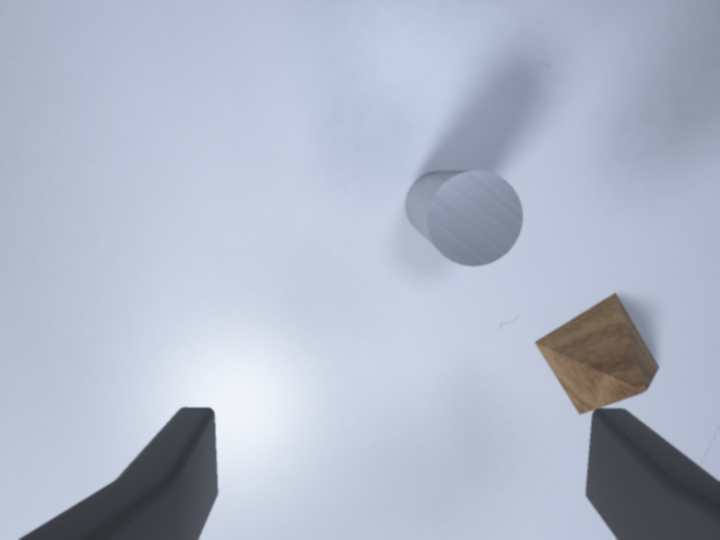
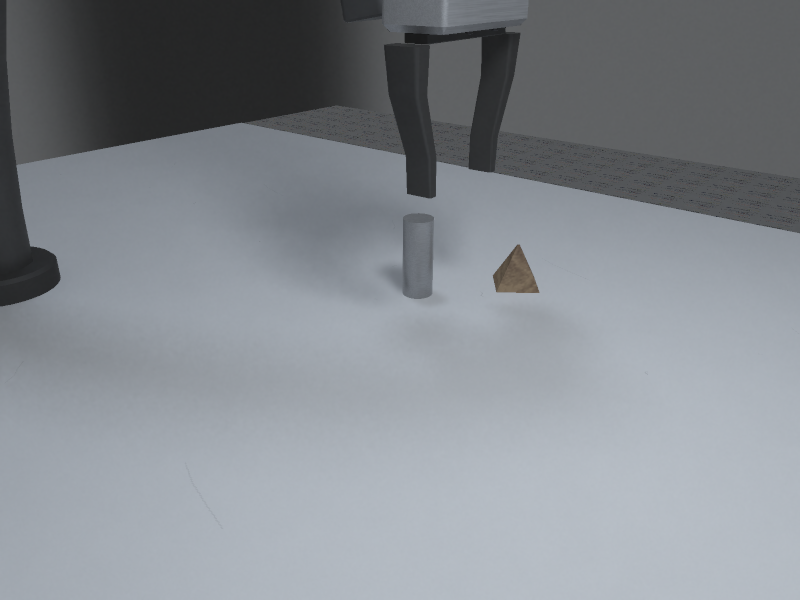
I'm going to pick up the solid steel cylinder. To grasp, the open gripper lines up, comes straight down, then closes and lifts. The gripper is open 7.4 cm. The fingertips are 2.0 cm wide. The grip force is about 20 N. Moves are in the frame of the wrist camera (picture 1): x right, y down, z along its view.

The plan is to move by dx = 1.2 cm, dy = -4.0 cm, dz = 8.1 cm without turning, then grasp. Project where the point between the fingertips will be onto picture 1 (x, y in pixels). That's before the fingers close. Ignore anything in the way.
[419, 259]

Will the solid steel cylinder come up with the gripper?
No

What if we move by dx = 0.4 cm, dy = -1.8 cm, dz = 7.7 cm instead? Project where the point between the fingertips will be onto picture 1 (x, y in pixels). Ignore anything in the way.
[398, 326]

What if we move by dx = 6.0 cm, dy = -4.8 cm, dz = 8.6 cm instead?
[554, 238]
